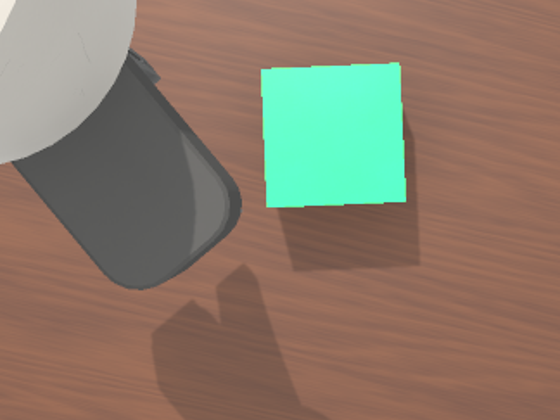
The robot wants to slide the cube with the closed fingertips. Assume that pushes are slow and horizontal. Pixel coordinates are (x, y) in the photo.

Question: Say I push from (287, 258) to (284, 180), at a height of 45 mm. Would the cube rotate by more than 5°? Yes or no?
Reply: Yes
